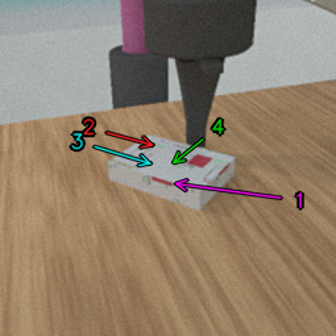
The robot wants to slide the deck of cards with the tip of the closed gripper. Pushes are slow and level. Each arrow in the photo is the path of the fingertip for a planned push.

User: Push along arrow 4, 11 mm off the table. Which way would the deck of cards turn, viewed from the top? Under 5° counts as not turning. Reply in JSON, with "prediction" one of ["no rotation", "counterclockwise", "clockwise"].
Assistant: {"prediction": "no rotation"}

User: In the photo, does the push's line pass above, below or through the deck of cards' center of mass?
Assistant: Through it

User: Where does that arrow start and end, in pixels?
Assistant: From [203, 139] to [173, 162]
